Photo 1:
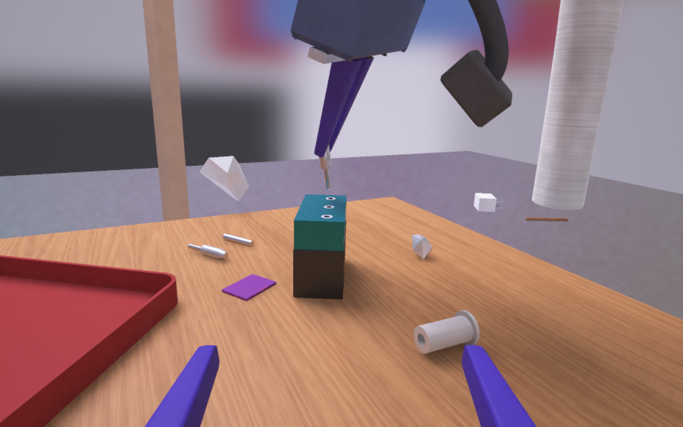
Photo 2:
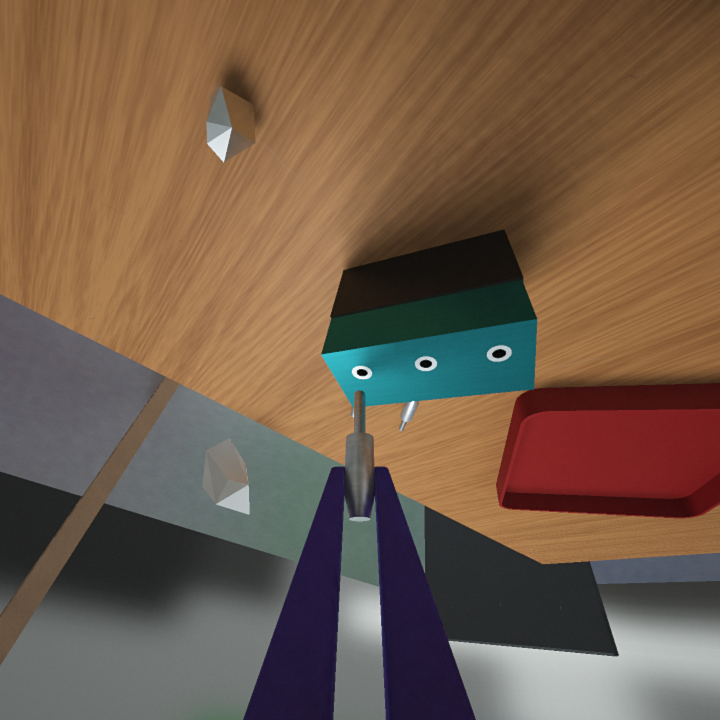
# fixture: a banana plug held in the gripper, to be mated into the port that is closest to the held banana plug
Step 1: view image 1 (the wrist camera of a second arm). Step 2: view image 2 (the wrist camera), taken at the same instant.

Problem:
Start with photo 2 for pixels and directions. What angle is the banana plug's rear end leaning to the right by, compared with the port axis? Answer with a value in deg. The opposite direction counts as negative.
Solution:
7
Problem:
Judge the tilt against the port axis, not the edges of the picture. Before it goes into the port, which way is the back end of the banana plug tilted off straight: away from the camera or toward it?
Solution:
The back end is tilted 5° away from the camera.
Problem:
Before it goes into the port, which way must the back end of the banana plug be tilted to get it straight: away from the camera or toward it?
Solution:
The back end must be tilted 5° toward the camera.
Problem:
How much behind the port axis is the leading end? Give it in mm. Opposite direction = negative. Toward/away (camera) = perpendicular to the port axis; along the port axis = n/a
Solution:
2.2
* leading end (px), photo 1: [328, 189]
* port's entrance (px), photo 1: [330, 198]
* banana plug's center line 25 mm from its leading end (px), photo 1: [324, 158]
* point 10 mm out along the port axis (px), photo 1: [331, 186]
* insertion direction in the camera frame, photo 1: [-0.03, 0.96, 0.28]
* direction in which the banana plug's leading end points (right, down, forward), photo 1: [0.10, 0.93, 0.35]
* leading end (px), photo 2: [359, 392]
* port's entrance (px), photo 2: [362, 372]
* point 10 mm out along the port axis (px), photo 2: [358, 393]
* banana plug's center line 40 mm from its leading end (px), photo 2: [359, 509]
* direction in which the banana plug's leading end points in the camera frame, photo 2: [0.00, -0.80, 0.61]
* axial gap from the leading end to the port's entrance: 7.6 mm
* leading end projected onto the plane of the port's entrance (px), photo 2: [362, 376]
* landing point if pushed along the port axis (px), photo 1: [328, 198]
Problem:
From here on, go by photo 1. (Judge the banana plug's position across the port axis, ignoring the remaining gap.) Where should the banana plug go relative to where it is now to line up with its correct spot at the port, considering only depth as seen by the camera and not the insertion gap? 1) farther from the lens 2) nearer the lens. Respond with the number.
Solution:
2
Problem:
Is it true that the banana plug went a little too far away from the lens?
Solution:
Yes
